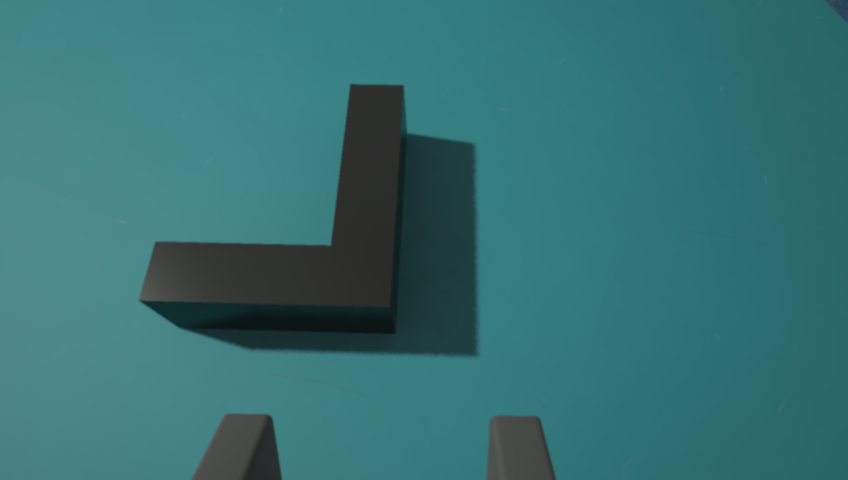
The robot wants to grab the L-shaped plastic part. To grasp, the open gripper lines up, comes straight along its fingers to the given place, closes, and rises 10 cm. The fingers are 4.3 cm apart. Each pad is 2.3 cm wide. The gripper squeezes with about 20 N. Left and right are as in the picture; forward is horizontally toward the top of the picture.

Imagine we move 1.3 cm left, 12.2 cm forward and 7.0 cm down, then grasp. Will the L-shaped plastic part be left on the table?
No.

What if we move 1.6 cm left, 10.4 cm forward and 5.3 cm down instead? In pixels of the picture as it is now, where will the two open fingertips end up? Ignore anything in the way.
[305, 173] and [416, 173]

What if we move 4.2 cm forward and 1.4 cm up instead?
[286, 244] and [483, 244]
